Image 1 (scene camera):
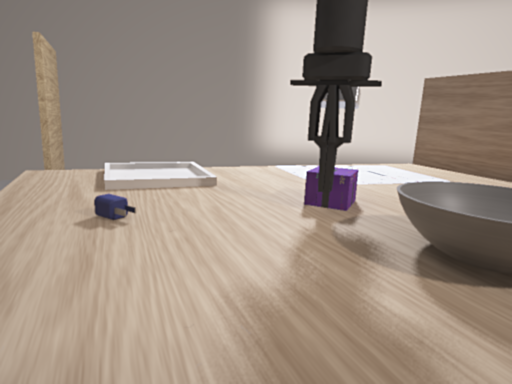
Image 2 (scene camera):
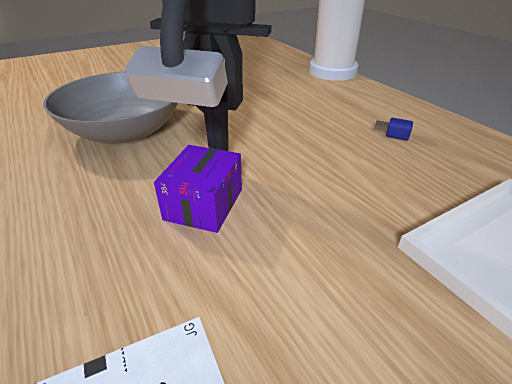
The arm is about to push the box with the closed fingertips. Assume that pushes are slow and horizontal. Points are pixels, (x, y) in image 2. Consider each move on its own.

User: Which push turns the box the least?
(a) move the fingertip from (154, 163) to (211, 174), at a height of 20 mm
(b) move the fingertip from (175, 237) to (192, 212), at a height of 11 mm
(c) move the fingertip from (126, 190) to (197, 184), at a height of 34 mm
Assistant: (b)

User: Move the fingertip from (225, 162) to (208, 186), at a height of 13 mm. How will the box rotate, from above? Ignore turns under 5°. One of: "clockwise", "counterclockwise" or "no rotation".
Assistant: no rotation

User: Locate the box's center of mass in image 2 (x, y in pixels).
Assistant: (202, 186)
